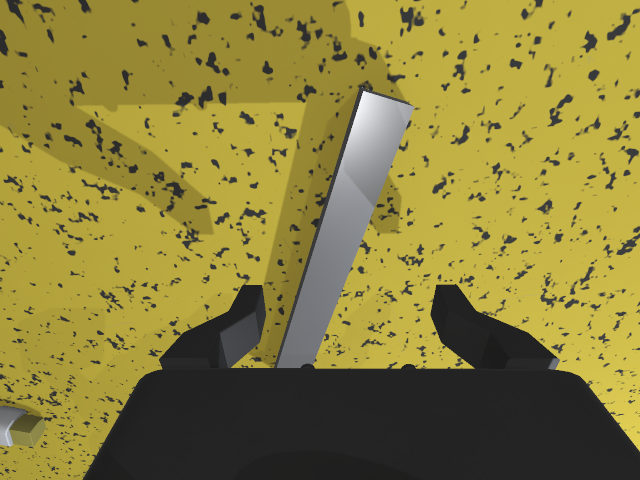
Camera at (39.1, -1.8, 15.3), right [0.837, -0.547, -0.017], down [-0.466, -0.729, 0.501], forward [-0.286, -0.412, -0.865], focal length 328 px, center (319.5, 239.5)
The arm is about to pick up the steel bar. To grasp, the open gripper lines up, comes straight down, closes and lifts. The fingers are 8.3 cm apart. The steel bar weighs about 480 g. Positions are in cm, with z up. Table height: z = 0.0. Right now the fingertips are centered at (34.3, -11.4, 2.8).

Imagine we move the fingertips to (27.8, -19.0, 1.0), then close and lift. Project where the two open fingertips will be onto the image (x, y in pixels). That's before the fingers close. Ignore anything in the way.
(262, 394) and (382, 395)

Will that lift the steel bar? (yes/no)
no
